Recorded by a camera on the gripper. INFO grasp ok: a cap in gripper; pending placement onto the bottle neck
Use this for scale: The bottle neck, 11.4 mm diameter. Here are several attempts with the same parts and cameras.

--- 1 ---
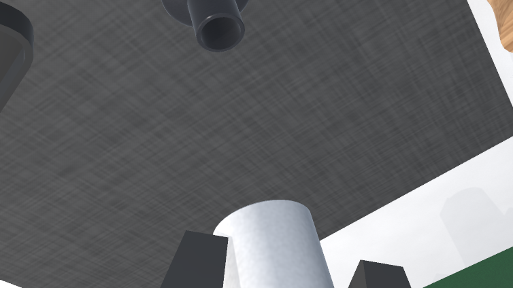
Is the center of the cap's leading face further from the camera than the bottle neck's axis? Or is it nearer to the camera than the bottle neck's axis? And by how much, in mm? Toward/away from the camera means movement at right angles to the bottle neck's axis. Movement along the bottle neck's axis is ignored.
Nearer, 1 mm
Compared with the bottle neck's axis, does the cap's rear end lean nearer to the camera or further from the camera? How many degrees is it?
Further, 4°
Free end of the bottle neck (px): [220, 33]
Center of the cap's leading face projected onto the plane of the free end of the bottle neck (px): [207, 33]

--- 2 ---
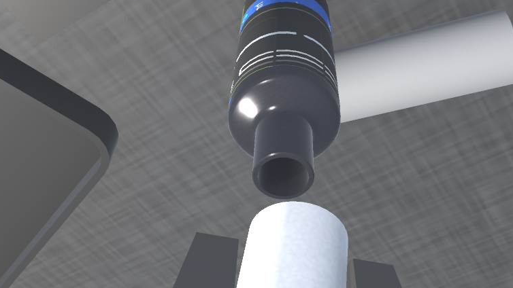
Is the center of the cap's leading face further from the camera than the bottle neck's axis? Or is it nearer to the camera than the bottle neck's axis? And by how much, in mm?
Further, 4 mm
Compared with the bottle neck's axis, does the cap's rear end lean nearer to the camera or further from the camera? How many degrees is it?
Further, 1°
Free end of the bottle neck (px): [283, 177]
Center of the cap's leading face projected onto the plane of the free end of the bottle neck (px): [297, 195]

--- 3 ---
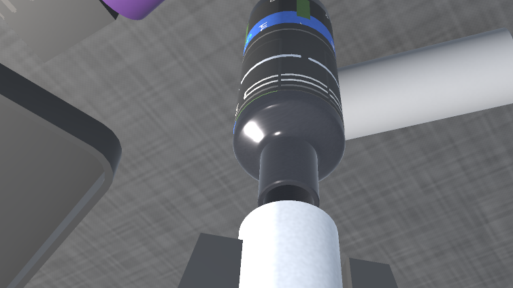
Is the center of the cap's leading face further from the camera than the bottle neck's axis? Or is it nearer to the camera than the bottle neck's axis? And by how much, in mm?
0 mm
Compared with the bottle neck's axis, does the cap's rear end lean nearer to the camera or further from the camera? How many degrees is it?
0°
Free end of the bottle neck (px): [288, 204]
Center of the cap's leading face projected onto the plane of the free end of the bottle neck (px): [288, 204]

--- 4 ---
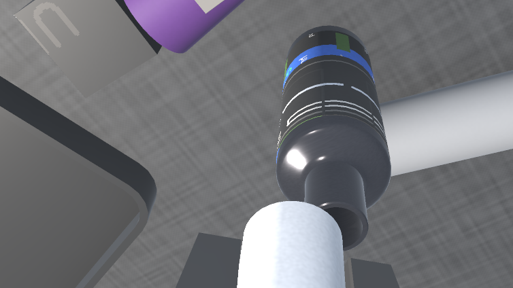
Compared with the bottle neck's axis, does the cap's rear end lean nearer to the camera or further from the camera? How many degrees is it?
0°
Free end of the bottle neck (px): [336, 228]
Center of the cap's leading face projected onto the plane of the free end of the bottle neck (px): [293, 227]

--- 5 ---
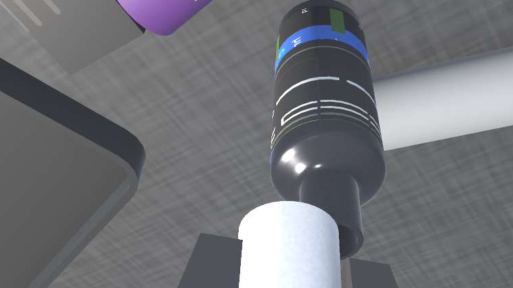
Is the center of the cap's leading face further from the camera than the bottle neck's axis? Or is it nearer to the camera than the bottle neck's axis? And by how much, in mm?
Nearer, 5 mm
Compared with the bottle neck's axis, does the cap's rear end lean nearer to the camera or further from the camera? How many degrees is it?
Further, 3°
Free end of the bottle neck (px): [331, 241]
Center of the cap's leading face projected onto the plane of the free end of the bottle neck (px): [288, 223]

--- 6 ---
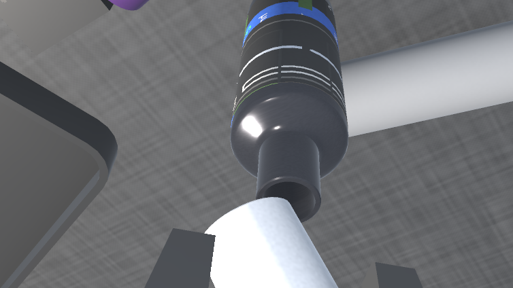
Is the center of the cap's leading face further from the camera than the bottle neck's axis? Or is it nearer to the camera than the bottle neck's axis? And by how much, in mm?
Further, 2 mm
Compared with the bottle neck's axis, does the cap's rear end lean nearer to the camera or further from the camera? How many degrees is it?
Further, 19°
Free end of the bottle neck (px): [288, 202]
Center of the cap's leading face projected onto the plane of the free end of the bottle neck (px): [246, 207]

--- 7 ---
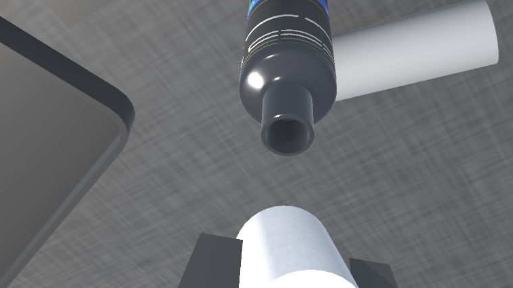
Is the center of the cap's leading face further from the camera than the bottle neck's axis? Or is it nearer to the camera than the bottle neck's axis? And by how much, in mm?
Further, 2 mm
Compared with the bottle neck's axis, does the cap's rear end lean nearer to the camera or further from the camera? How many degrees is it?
Nearer, 27°
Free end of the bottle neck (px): [287, 136]
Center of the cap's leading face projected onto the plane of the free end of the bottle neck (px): [284, 145]

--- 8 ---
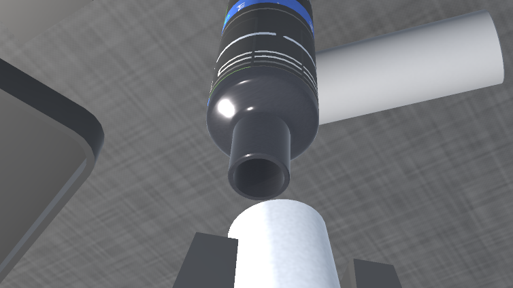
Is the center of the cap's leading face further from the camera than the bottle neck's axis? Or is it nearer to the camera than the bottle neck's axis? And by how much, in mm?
Further, 4 mm
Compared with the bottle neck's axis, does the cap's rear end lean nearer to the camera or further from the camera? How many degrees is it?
Nearer, 2°
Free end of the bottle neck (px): [258, 178]
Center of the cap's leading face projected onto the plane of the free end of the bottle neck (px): [278, 195]
